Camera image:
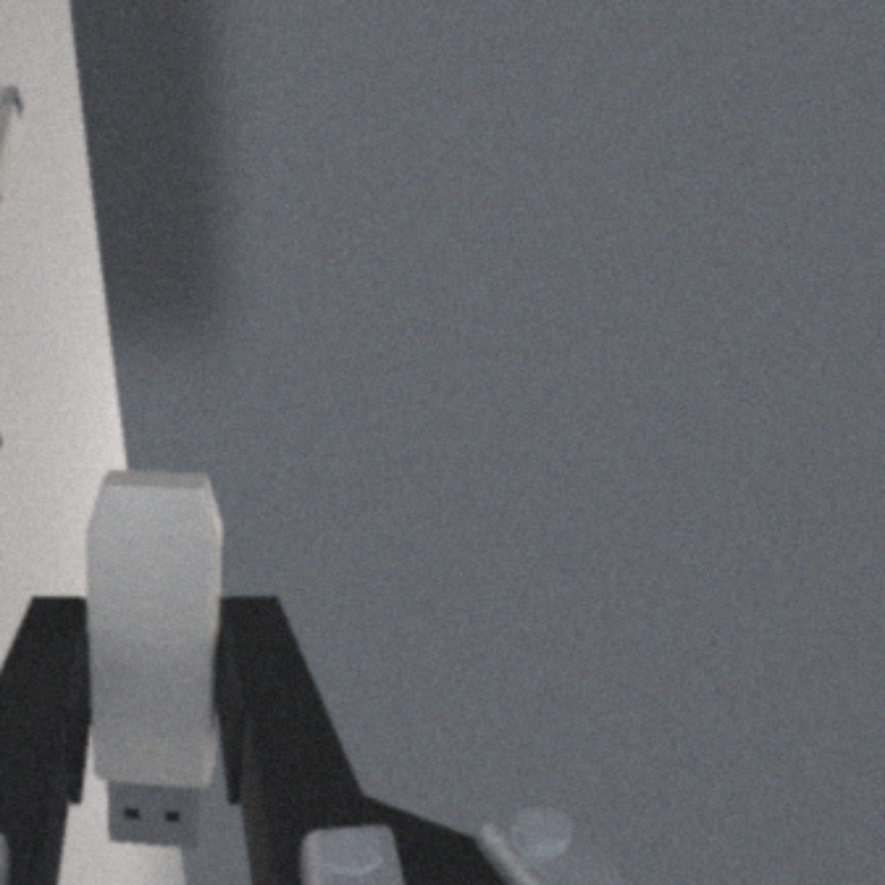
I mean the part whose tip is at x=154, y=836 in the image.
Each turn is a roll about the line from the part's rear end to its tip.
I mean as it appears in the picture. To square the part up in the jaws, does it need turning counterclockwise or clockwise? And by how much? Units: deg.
7° counterclockwise
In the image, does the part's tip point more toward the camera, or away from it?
Away
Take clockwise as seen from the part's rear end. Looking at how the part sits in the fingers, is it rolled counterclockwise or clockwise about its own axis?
Clockwise
